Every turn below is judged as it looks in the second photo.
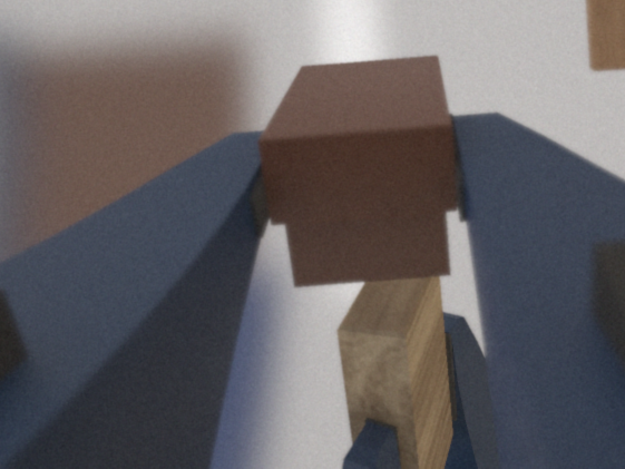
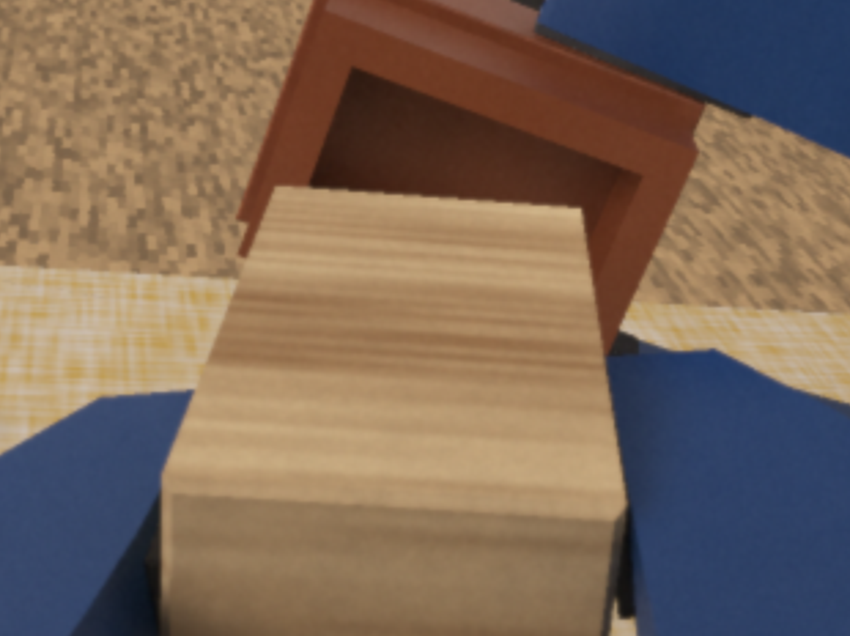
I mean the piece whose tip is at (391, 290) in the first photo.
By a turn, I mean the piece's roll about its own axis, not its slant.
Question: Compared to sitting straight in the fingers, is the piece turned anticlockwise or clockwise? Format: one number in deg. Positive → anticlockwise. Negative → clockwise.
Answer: -9
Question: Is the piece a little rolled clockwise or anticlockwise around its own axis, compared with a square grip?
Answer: Clockwise
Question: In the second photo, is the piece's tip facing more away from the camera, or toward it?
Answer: Away
